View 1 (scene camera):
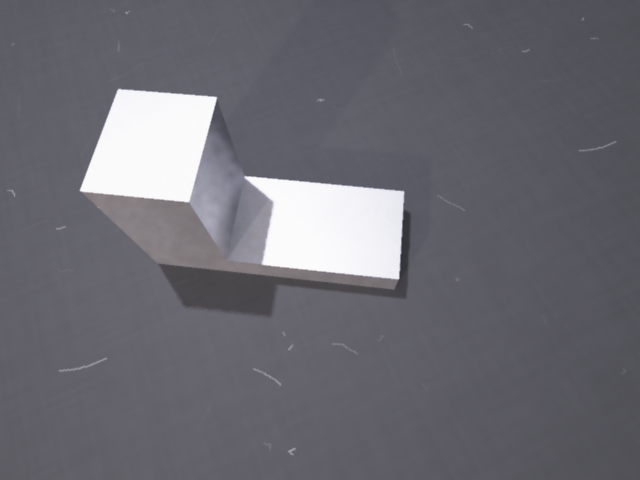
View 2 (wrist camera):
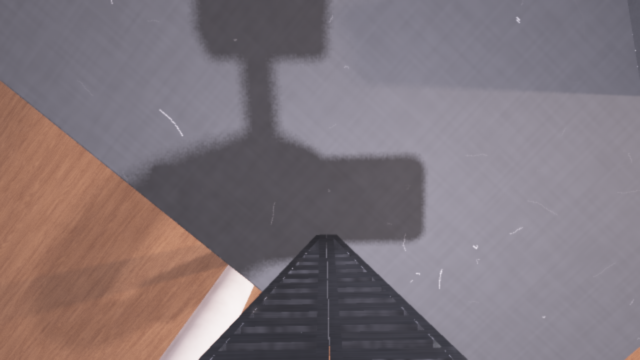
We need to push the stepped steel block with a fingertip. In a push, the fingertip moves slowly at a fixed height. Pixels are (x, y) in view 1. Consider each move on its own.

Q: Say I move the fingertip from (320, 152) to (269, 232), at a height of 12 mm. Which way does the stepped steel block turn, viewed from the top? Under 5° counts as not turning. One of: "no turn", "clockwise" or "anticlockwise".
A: clockwise

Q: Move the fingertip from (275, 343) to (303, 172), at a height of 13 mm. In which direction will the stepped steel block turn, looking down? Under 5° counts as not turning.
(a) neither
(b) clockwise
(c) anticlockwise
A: c

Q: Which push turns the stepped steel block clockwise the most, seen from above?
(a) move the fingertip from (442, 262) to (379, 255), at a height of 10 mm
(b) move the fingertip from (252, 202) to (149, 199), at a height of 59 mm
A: (b)
